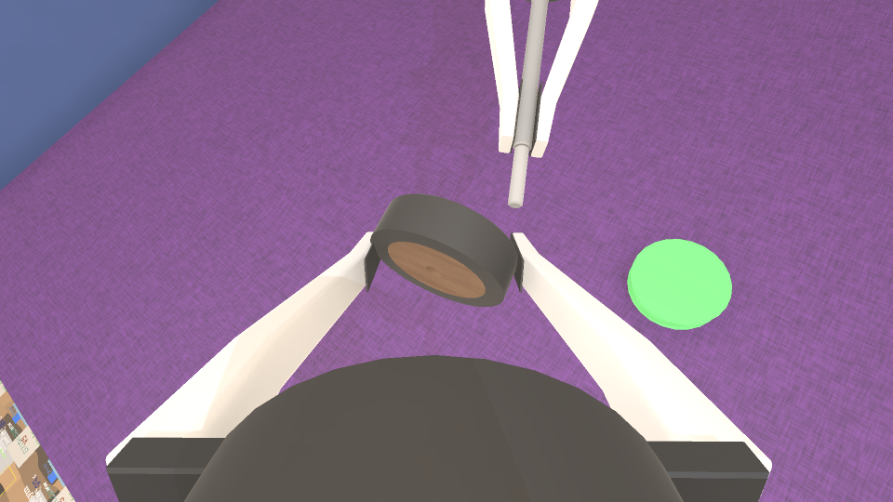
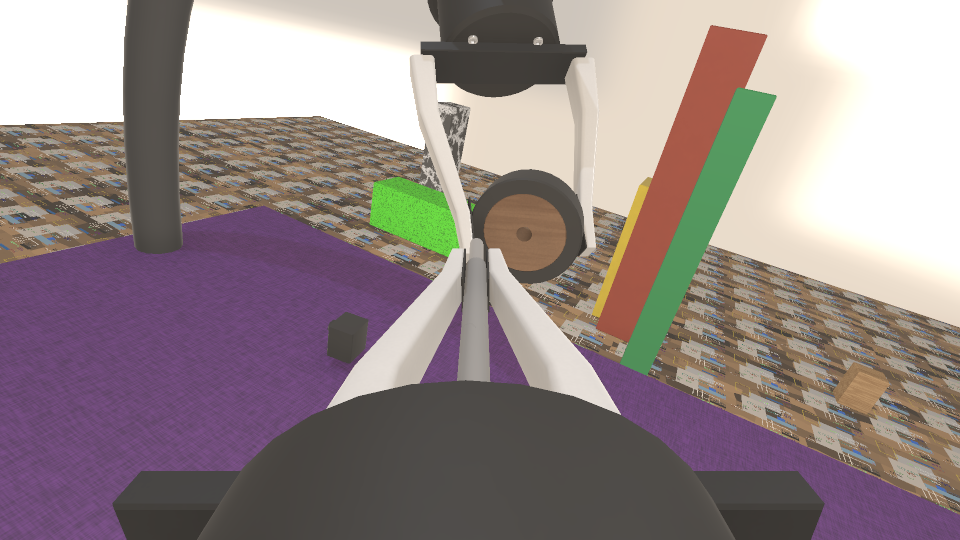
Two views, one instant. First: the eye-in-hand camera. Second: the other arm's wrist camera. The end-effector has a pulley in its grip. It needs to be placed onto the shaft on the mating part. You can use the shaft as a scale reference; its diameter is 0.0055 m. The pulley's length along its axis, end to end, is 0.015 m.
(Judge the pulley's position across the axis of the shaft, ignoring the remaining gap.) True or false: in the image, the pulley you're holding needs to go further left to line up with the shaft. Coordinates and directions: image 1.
False

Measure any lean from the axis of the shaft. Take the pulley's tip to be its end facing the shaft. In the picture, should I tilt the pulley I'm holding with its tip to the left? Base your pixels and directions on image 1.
Yes

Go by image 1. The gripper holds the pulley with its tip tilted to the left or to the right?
The tip is tilted to the right.

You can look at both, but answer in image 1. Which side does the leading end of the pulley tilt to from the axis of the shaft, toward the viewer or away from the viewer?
away

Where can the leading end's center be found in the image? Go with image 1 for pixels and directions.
[452, 236]

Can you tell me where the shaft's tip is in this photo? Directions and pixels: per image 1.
[515, 205]

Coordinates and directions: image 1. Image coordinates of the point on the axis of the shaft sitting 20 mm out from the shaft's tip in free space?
[508, 255]

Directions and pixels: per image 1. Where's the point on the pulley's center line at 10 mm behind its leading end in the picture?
[441, 259]

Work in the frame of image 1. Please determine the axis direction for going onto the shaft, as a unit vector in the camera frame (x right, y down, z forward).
[0.16, -0.93, 0.32]

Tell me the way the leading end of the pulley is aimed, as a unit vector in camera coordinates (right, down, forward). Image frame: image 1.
[0.40, -0.83, 0.38]

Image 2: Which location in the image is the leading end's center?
[524, 234]

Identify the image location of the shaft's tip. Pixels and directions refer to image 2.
[476, 243]

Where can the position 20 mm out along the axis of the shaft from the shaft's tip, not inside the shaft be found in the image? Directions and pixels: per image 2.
[476, 229]

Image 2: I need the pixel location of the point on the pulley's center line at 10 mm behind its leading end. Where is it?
[527, 226]

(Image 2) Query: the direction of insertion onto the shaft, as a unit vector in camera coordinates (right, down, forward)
[0.00, 0.37, -0.93]

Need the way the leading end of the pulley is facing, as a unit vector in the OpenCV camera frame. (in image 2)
[-0.25, 0.44, -0.86]

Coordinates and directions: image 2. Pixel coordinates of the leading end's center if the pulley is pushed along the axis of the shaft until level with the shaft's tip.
[527, 245]

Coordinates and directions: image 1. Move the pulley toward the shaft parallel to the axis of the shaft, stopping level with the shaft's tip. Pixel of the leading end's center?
[459, 198]
